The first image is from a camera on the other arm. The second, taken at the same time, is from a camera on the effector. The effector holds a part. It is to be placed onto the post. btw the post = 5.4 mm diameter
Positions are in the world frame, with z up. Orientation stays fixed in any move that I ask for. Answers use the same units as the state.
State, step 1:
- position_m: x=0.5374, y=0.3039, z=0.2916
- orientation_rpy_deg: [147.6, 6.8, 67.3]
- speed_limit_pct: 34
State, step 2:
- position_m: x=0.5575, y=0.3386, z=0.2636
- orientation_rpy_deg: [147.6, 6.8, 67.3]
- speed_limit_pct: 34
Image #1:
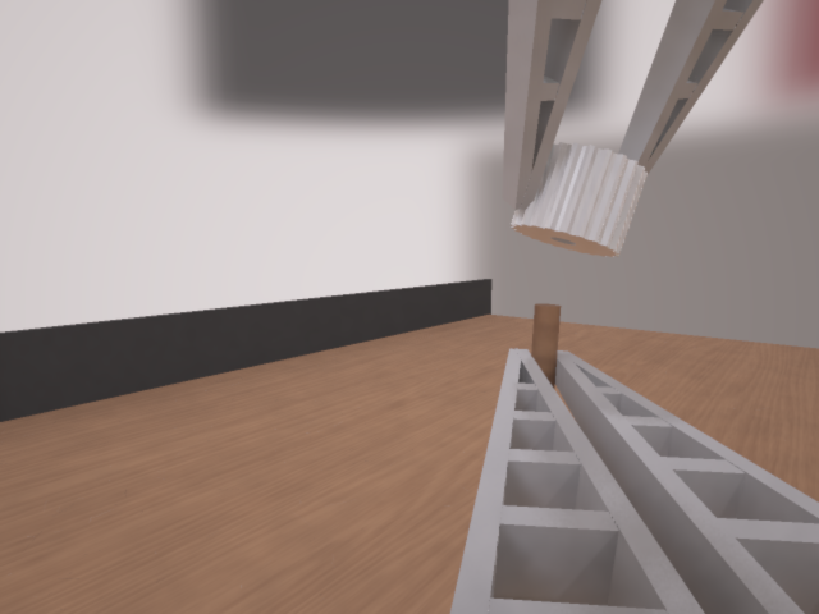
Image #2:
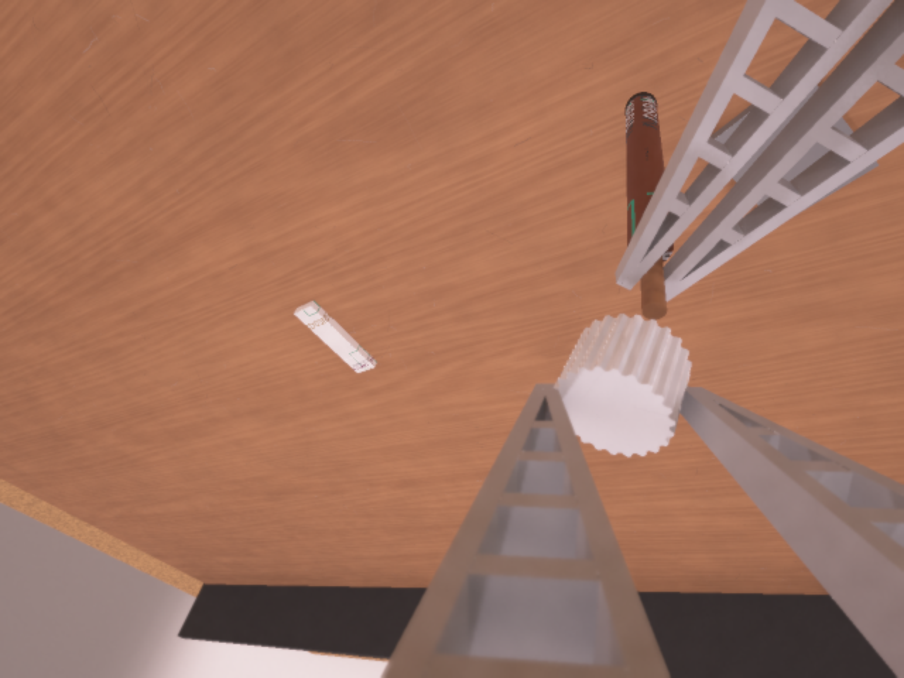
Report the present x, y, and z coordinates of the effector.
x=0.5575, y=0.3386, z=0.2636
